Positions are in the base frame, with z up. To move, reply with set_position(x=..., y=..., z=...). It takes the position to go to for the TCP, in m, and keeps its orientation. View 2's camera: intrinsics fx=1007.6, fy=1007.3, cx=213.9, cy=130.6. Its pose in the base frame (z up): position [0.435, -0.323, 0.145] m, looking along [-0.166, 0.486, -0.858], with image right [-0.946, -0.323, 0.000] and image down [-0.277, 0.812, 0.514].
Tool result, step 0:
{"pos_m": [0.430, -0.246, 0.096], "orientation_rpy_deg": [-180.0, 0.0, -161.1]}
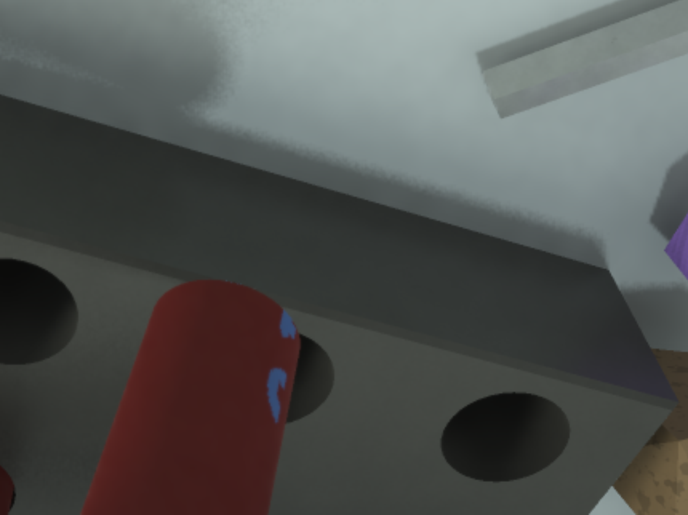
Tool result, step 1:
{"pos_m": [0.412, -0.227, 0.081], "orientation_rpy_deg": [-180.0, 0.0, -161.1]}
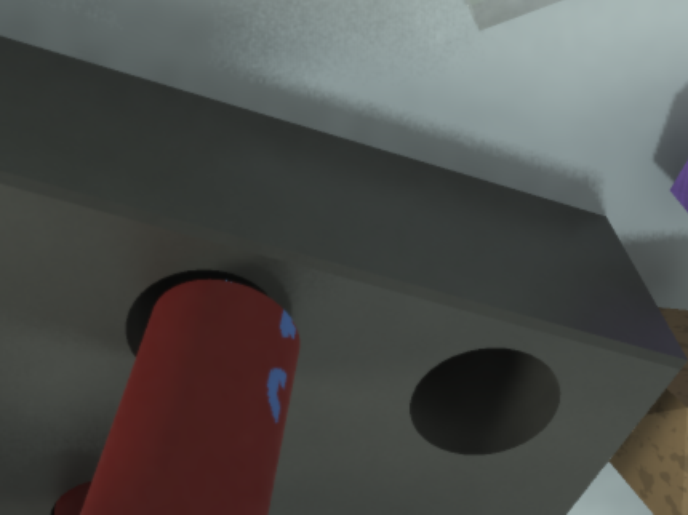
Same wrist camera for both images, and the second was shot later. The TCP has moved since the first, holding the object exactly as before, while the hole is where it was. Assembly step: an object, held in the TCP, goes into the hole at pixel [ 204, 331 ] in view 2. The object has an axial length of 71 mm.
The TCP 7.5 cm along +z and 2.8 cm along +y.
set_position(x=0.412, y=-0.199, z=0.156)
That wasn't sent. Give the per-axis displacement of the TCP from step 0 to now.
[-0.018, 0.019, -0.015]
